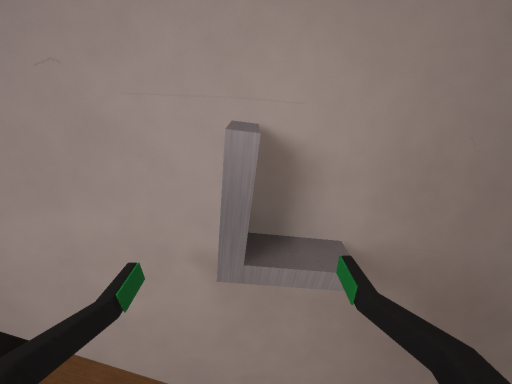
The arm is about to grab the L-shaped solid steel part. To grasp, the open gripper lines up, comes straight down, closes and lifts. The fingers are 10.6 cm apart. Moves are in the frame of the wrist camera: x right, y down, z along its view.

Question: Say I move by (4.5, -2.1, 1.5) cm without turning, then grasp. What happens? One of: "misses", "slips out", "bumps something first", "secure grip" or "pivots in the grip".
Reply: bumps something first

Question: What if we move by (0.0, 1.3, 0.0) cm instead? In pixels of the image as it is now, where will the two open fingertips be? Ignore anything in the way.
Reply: (142, 294) and (337, 287)

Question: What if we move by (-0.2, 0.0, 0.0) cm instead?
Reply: (138, 270) and (333, 264)
